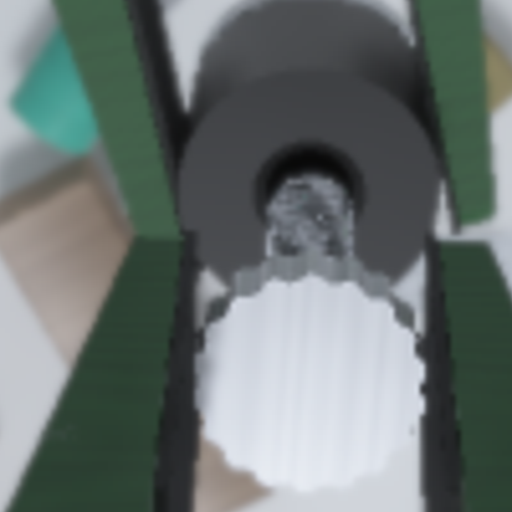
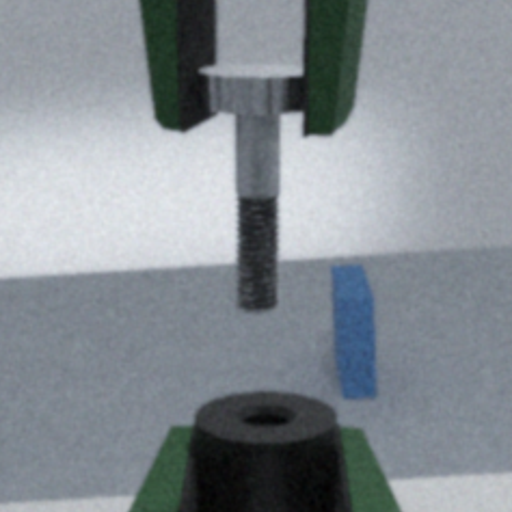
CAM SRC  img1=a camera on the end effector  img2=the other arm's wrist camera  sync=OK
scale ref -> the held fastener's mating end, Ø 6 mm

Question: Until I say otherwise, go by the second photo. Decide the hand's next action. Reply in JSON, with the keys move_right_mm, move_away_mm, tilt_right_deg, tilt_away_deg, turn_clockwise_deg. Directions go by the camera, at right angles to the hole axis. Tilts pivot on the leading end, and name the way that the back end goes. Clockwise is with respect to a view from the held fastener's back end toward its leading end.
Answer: {"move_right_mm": 1.1, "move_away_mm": 4.5, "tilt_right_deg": 0, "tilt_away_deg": 0, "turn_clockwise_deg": 0}

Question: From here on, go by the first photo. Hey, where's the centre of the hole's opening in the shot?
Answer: (309, 194)

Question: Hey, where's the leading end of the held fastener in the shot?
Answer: (310, 214)

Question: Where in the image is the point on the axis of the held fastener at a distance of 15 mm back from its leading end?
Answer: (309, 294)

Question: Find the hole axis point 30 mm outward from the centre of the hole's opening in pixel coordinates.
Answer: (307, 348)

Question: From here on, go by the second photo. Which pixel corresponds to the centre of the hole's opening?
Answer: (266, 415)

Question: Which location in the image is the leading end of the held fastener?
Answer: (257, 307)

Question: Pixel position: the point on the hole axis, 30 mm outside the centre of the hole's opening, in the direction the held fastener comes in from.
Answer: (266, 200)

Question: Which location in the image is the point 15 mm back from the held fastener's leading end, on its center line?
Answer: (257, 192)

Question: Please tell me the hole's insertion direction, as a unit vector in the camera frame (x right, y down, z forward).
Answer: [0.00, 0.92, 0.40]

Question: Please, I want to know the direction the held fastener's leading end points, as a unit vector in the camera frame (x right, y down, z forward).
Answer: [0.00, 0.92, 0.40]

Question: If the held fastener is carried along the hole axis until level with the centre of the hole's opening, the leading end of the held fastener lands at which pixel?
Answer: (257, 427)

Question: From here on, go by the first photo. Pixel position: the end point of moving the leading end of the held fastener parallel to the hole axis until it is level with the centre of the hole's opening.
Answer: (311, 135)
